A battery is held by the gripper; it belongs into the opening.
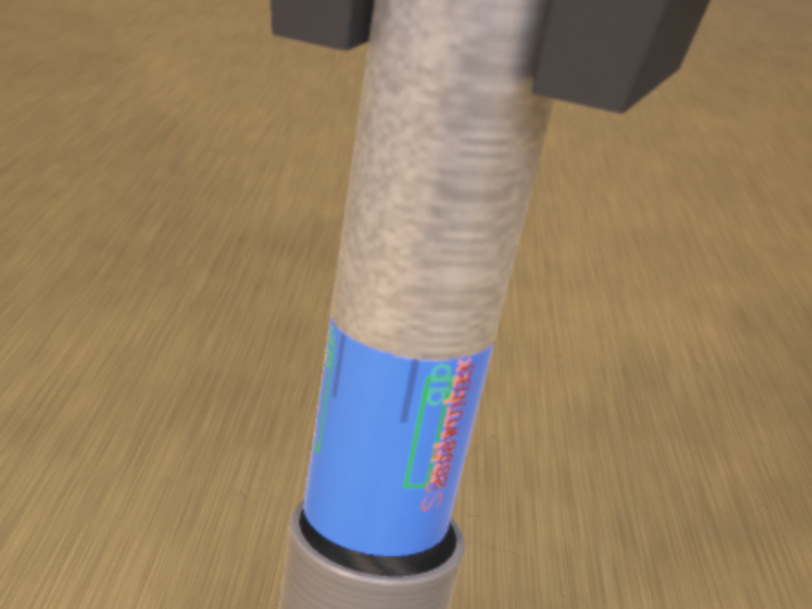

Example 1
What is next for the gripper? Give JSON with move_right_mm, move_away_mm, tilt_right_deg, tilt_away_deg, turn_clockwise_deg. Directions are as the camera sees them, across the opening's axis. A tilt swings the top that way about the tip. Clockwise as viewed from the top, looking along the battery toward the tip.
{"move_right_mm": 0.7, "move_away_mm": -0.5, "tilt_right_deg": 0, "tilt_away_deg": 0, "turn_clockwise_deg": 0}
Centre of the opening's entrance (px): (377, 528)
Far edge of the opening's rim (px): (385, 488)
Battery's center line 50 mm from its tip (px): (446, 148)
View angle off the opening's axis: 57.1°
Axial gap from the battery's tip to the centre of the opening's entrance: 1.9 mm
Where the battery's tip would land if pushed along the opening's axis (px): (373, 526)
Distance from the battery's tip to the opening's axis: 0.9 mm
